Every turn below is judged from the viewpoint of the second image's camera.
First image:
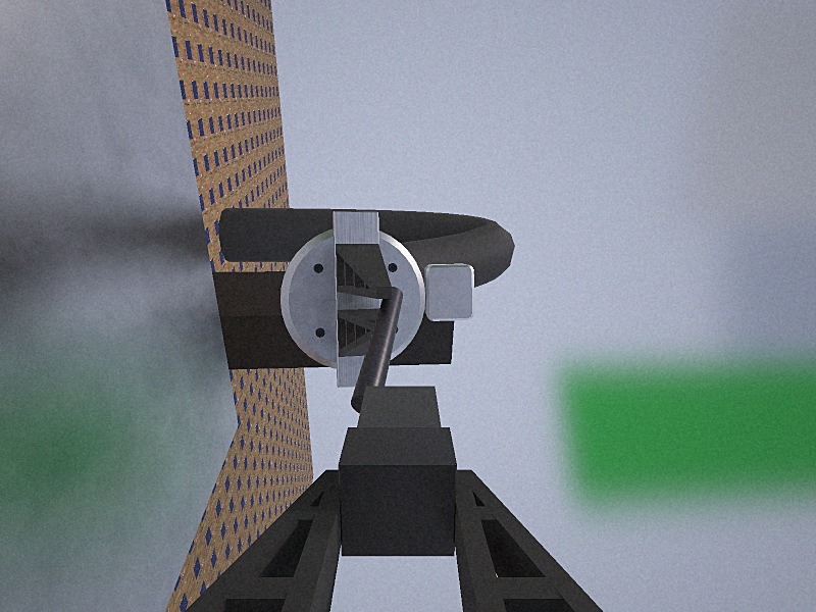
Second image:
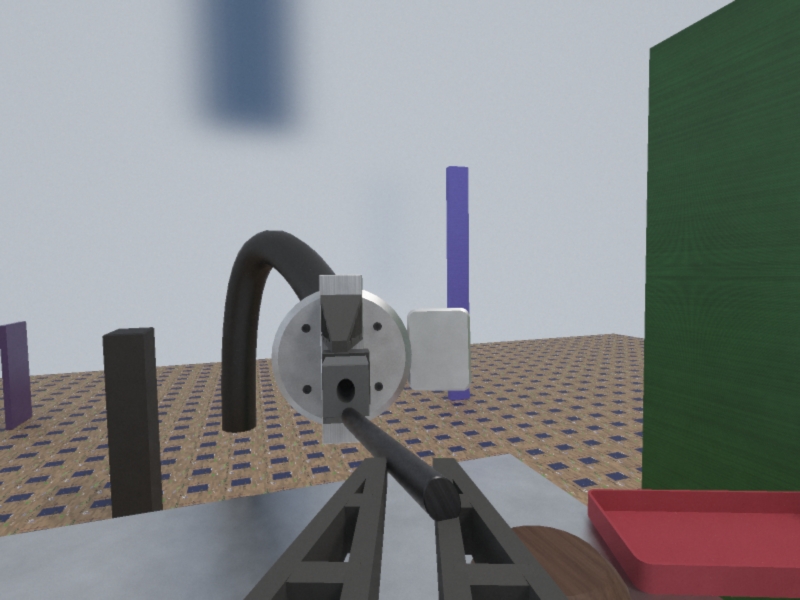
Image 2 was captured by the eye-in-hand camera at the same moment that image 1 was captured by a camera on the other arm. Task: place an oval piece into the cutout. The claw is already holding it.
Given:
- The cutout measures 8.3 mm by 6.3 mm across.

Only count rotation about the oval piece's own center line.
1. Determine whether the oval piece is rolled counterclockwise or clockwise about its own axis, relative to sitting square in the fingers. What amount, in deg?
28 degrees counterclockwise
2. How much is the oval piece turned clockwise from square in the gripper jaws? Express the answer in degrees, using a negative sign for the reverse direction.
-28
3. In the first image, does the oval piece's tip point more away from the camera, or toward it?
Toward
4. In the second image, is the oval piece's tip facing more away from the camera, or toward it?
Away
